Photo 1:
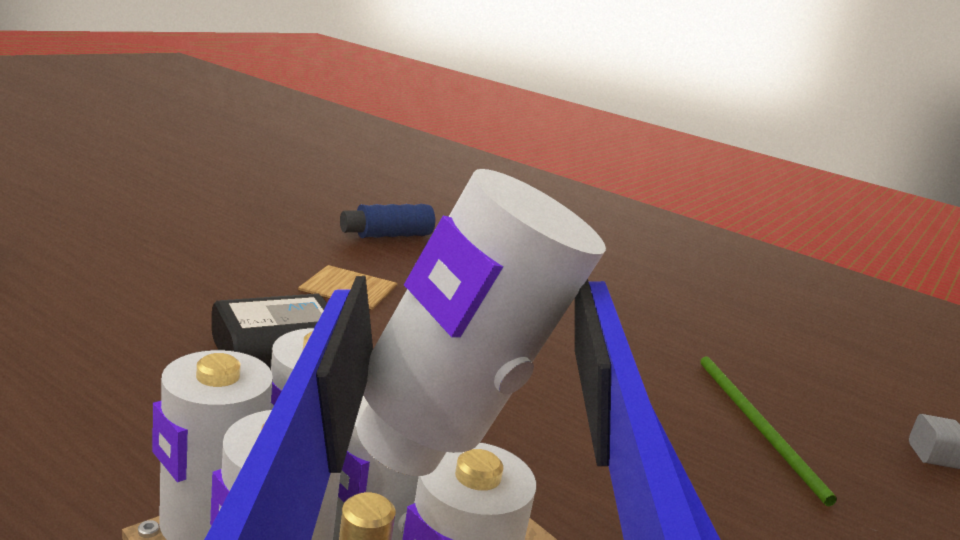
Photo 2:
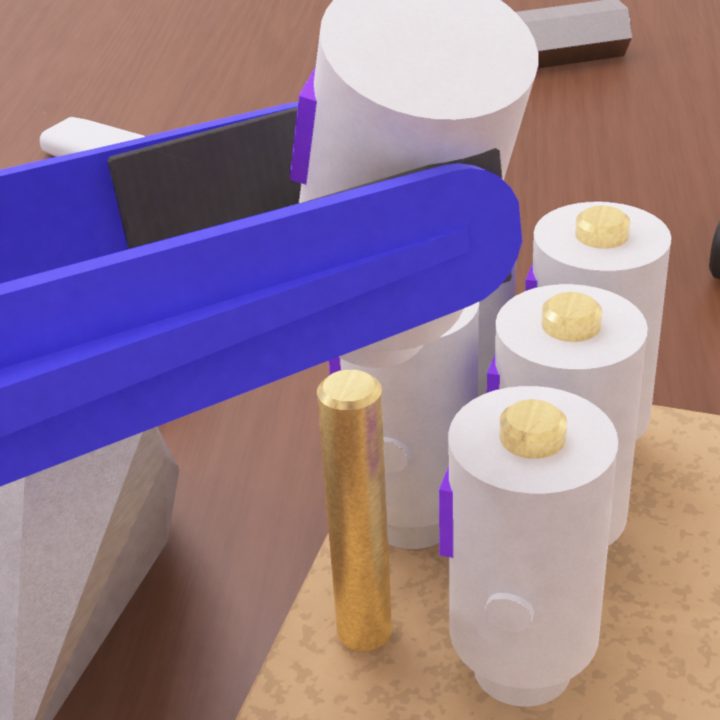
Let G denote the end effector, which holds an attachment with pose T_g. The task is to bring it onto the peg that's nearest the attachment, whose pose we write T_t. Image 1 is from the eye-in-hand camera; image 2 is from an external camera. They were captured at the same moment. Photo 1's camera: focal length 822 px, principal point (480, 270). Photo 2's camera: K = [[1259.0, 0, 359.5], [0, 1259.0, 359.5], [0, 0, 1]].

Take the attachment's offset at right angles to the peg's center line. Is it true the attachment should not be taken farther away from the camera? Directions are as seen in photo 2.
No
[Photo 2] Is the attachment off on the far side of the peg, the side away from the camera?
No
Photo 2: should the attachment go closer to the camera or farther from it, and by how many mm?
farther from the camera, 2.2 mm
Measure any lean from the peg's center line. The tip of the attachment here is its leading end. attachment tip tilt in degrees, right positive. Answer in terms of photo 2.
-8.9
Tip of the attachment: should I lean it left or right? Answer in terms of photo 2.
Right.
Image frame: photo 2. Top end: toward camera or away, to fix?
away
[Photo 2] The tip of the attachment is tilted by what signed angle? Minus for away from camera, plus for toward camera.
-18.0°
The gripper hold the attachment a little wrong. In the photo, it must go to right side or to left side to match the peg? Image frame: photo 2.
Left side
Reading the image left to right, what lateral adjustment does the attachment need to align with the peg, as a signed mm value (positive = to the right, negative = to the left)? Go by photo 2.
-4.2 mm
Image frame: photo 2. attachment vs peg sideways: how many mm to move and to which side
4.2 mm, left
